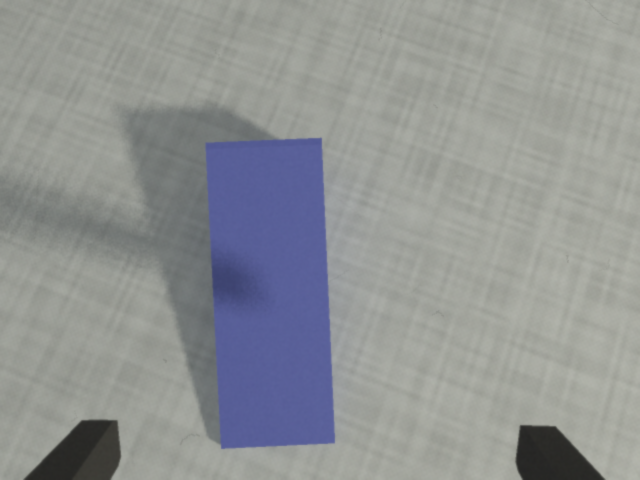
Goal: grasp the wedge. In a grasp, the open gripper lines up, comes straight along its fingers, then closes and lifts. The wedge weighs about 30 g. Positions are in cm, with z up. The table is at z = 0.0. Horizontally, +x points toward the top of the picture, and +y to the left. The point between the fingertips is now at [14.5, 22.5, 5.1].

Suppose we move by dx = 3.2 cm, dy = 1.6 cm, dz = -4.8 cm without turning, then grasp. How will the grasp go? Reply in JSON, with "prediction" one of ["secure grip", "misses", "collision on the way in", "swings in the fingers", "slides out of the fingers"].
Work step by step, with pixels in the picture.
Open fingertips: [139, 290] and [391, 293]
Their height above the table: 0.4 cm
Way in: clear.
The fingers overlap it by 1.0 cm from their tips.
Width at the pads: 3.1 cm
Once gripped, the pads press on it head-on.
Weight: about 30 g
Center of mass: [271, 259]
The pads can hold that.
Answer: {"prediction": "secure grip"}

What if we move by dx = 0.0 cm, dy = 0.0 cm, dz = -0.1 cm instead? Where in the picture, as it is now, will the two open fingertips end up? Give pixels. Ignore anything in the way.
[121, 437] and [515, 442]

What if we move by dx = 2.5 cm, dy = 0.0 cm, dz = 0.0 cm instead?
[129, 307] and [507, 311]

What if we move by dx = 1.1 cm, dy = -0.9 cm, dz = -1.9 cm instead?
[195, 370] and [519, 374]

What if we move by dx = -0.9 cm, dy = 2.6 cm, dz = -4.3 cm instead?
[87, 437] and [362, 441]
